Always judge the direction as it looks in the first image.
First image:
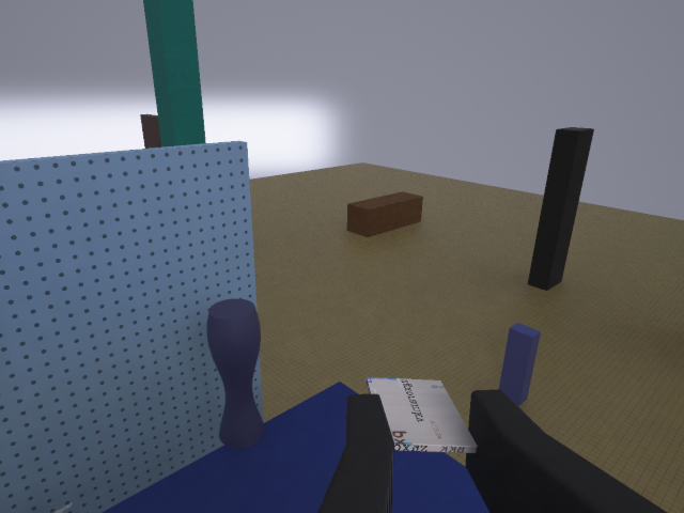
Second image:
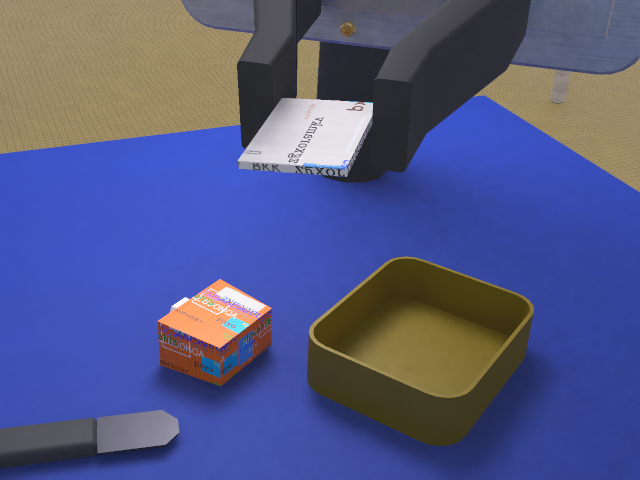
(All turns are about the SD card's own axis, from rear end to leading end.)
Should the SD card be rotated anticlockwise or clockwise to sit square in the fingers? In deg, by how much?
5° anticlockwise
